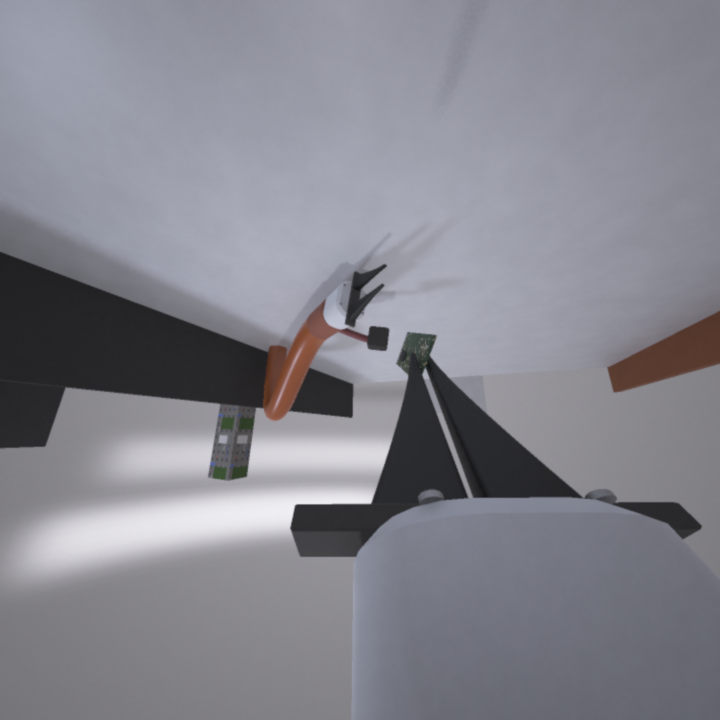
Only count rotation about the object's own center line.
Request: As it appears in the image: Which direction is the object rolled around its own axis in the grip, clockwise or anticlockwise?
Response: clockwise
